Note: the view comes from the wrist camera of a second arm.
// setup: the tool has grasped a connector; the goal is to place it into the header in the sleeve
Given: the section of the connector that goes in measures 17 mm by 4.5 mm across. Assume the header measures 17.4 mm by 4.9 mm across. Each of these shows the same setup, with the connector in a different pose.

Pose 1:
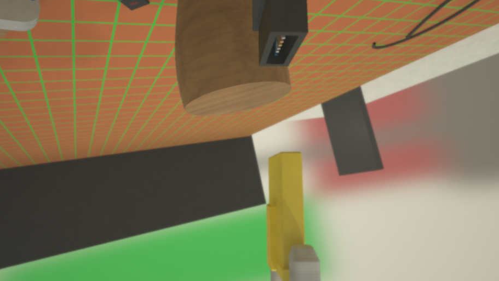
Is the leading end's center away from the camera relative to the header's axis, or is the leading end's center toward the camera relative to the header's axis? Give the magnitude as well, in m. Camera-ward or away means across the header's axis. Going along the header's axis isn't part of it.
0.0000 m
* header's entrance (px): (280, 51)
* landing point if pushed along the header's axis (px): (280, 51)
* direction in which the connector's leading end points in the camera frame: [0.00, -0.98, 0.18]
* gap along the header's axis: 0.0251 m

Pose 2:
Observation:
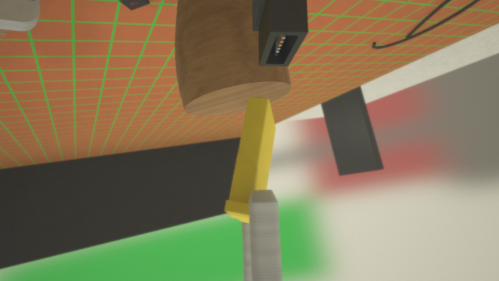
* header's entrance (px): (280, 51)
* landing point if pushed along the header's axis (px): (262, 51)
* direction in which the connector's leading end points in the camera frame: [0.19, -0.92, 0.35]
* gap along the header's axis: 0.0153 m

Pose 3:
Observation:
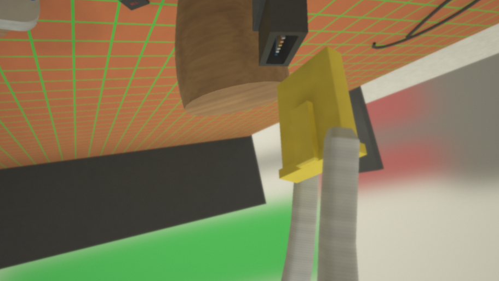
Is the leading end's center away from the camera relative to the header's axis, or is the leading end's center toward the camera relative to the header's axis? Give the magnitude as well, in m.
toward, 0.0007 m
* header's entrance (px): (280, 51)
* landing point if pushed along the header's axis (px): (305, 48)
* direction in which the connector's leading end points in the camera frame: [0.02, -0.87, 0.50]
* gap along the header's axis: 0.0054 m

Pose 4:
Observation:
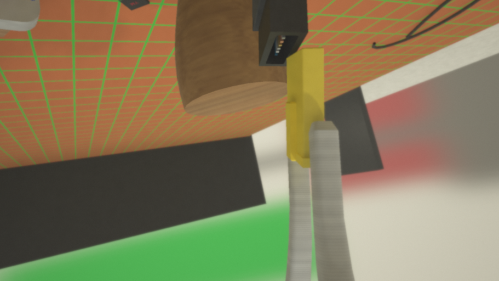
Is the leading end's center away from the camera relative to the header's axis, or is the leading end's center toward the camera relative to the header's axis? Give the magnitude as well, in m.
toward, 0.0039 m
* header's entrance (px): (280, 51)
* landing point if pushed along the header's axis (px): (302, 42)
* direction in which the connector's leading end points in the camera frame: [-0.03, -1.00, -0.09]
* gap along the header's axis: 0.0024 m

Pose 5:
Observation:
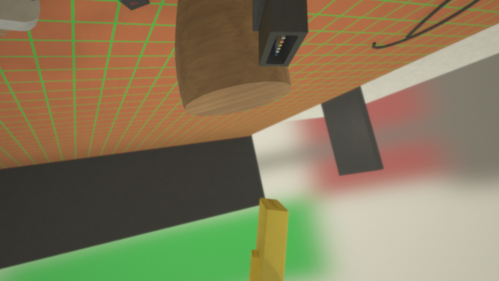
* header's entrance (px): (280, 51)
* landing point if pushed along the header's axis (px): (269, 51)
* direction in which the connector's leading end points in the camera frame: [0.09, -0.99, 0.11]
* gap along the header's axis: 0.0358 m

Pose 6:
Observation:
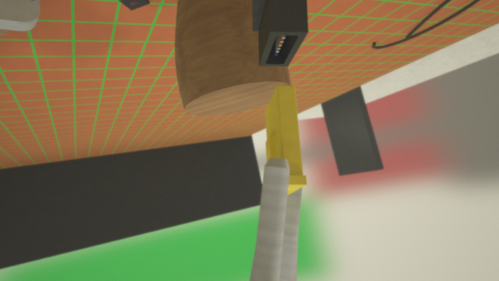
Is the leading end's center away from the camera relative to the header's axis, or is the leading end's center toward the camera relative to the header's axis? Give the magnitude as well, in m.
away, 0.0099 m
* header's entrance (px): (280, 51)
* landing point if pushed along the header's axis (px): (277, 65)
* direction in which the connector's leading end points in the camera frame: [-0.01, -0.94, 0.34]
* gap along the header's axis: 0.0093 m

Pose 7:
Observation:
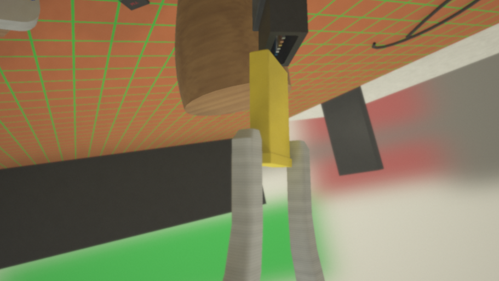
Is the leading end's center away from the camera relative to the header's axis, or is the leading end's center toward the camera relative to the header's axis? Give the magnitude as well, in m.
toward, 0.0010 m
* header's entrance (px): (280, 51)
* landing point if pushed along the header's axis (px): (269, 50)
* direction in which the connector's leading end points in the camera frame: [0.00, -0.98, 0.18]
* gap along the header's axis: 0.0032 m

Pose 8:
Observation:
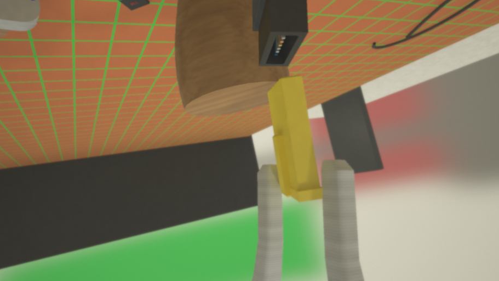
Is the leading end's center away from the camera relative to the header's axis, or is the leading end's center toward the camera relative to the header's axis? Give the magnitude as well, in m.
toward, 0.0046 m
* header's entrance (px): (280, 51)
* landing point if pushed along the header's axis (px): (281, 43)
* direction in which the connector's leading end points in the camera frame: [-0.15, -0.99, 0.07]
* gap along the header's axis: 0.0097 m
